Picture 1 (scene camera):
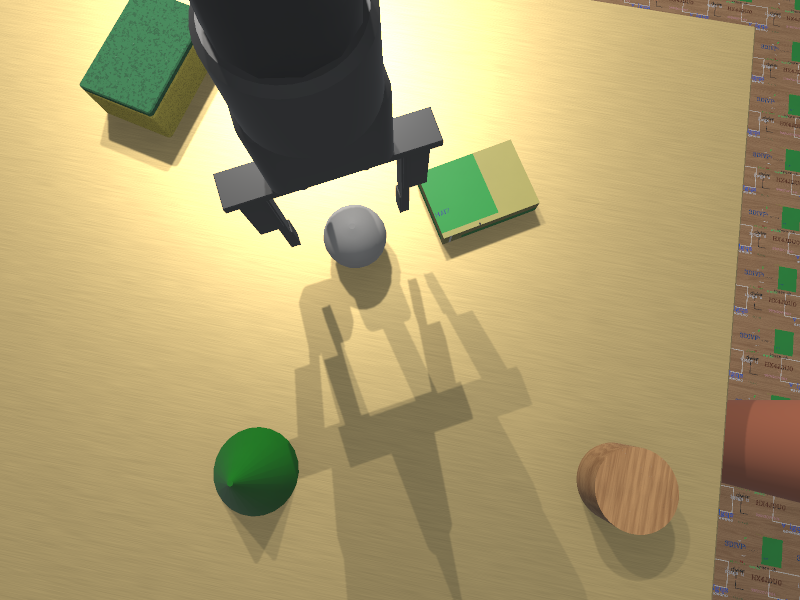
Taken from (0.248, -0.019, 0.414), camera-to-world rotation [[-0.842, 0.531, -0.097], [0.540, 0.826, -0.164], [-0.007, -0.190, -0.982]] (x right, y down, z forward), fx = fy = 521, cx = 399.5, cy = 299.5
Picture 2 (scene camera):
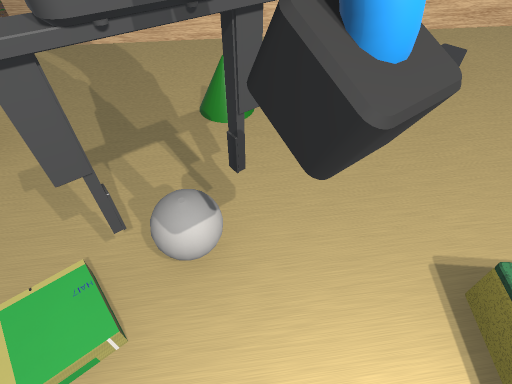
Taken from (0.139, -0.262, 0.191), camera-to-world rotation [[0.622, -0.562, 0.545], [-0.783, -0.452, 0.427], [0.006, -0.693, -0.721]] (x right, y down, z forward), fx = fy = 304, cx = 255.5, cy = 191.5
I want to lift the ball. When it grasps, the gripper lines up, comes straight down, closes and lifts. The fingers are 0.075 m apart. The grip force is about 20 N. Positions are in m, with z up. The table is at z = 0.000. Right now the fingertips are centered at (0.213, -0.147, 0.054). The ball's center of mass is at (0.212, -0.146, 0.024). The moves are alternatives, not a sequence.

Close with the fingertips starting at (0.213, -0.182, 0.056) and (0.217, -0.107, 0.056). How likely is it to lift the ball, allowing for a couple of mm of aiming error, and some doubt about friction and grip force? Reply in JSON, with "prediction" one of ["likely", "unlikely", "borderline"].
{"prediction": "unlikely"}

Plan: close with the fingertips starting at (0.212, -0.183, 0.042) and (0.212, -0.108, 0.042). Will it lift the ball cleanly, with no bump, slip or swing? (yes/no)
no

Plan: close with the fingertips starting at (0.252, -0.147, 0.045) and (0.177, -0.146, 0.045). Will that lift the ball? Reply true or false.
false
